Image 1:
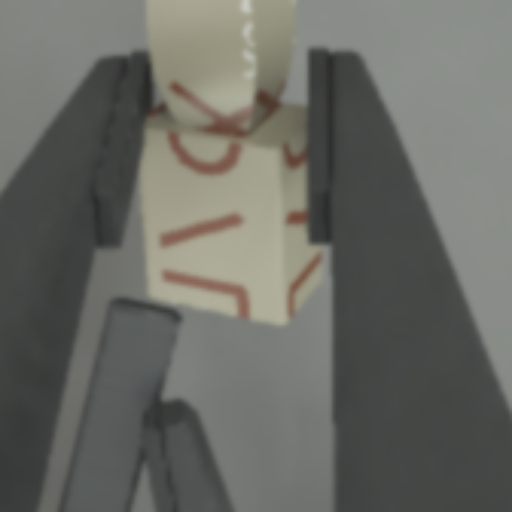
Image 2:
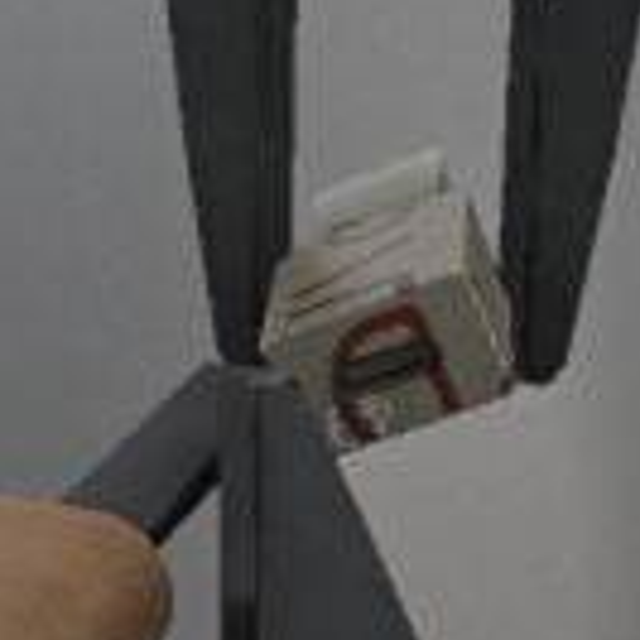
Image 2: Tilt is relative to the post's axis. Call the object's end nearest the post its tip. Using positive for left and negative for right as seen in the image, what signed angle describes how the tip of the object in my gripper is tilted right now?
-16°
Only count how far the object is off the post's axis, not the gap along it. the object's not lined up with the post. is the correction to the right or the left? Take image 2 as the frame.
to the left
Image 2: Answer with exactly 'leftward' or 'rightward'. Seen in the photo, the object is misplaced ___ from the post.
rightward
